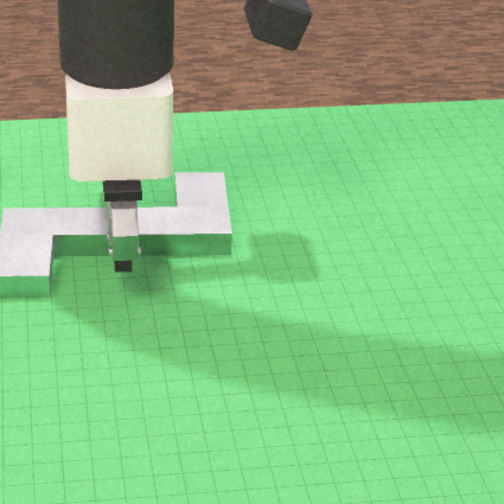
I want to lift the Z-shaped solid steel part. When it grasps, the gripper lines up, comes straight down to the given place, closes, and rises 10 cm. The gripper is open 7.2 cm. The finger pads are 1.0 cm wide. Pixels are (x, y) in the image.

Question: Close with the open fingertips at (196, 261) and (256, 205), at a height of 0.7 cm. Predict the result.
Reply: It slips out as the fingers close.
